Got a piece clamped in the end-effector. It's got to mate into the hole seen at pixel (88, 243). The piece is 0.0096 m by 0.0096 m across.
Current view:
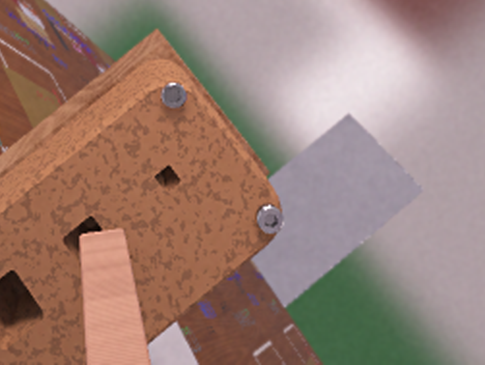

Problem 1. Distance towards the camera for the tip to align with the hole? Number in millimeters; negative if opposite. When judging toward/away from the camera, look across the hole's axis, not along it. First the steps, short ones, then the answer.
Tip at (104, 254), hole at (88, 243)
Gap along the axis ≈ 24.9 mm
Pushed straight in, it lands at (106, 203)
Its miss has a component of 42.2 px nearer to the camera
Scale that way ≈ 4.22 px/mm
Offset = 42.2 / 4.22 = 10.0 mm
Answer: -10.0
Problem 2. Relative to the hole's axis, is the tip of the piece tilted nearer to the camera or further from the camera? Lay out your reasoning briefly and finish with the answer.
If it were straight, the piece would be seen about 26° from end-on
It's seen about 32° from end-on
Its back end leans 32 - 26 = 6° further from the camera, so its tip points nearer to the camera
Answer: Nearer
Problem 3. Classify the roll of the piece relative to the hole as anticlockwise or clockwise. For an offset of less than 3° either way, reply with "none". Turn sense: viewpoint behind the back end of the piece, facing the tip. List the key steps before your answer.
Across its tip, its midline runs from (81, 257) to (127, 251)
Matched to the hole, that would run from (86, 269) to (122, 239)
So it's rolled about 31° clockwise
Answer: Clockwise
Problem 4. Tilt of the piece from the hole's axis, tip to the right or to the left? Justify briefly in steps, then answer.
Tip at (104, 254)
20 mm back along its center line: (113, 327)
If it were straight, that would be at (102, 315)
The difference has a component of 12.7 px to the right
At about 5.84 px/mm, that's 12.7 / 5.84 = 2.2 mm
Its back end leans asin(2.2 / 20) = 6° that way, so its tip points to the left
Answer: Left
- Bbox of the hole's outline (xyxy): [61, 214, 116, 273]
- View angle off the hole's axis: 25°
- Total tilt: 8°
